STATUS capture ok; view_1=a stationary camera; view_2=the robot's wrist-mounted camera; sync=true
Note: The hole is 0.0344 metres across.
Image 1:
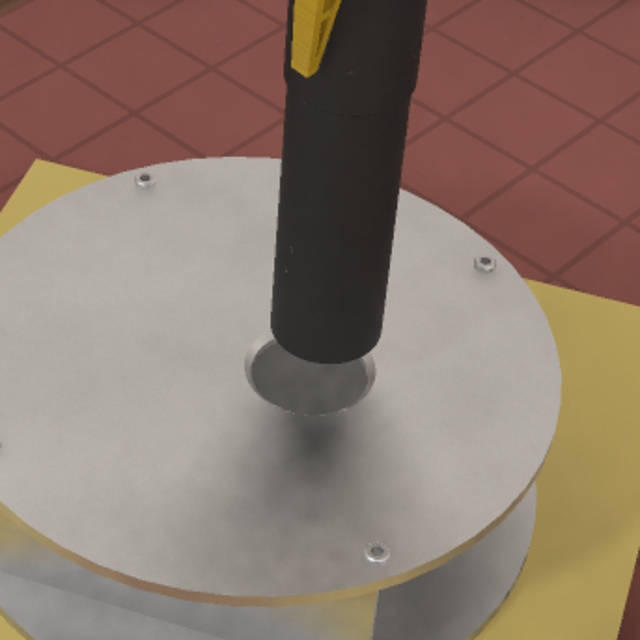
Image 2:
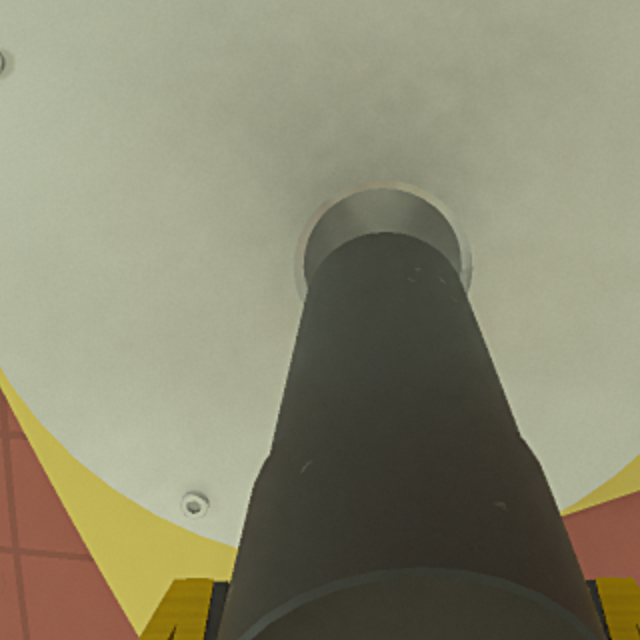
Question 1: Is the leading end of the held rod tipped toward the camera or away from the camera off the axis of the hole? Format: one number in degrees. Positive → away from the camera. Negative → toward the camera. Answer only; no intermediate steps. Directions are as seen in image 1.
0.2
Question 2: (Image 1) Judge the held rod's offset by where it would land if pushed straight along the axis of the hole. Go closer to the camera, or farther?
Farther.
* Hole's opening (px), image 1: (310, 367)
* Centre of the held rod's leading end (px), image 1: (326, 324)
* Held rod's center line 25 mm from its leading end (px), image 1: (332, 259)
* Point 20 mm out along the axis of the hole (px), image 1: (314, 317)
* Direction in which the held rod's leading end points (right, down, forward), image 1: [-0.02, 0.72, 0.69]
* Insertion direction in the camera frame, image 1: [-0.02, 0.72, 0.69]
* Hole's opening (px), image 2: (383, 268)
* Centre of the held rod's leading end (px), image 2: (385, 311)
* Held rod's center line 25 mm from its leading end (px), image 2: (388, 351)
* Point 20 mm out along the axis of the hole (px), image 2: (385, 291)
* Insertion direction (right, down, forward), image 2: [0.00, -0.45, 0.89]
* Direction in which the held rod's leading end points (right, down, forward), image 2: [0.00, -0.46, 0.89]
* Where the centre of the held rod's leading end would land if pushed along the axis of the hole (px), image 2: (383, 286)
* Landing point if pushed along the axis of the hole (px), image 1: (321, 373)
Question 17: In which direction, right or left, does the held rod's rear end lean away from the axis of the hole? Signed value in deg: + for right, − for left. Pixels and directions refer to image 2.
-0.1
